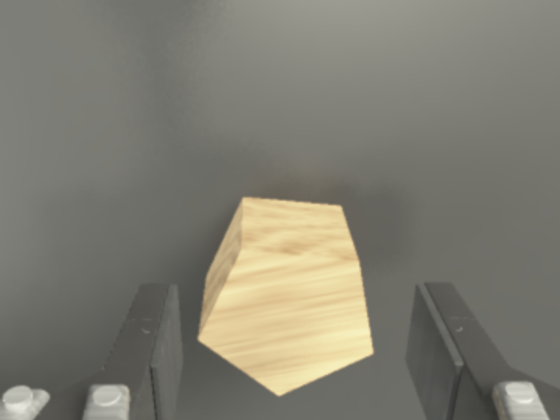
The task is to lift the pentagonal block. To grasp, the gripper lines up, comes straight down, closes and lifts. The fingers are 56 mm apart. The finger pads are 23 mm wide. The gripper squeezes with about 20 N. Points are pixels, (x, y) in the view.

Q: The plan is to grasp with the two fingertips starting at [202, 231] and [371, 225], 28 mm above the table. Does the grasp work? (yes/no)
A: yes
